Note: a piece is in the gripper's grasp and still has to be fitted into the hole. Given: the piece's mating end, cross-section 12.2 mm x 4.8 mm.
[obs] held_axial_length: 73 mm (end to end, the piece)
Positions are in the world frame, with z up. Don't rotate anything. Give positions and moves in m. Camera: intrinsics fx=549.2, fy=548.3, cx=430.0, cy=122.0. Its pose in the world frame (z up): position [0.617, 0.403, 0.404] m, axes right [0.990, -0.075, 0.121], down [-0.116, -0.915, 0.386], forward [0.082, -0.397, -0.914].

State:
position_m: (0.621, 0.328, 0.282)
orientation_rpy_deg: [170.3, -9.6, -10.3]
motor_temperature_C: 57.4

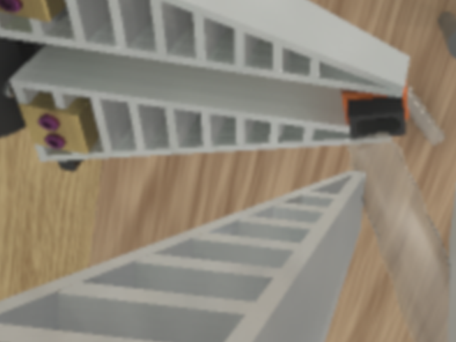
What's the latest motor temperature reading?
57.4 C

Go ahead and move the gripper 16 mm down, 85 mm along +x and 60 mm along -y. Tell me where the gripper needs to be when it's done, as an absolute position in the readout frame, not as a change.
(0.706, 0.268, 0.266)
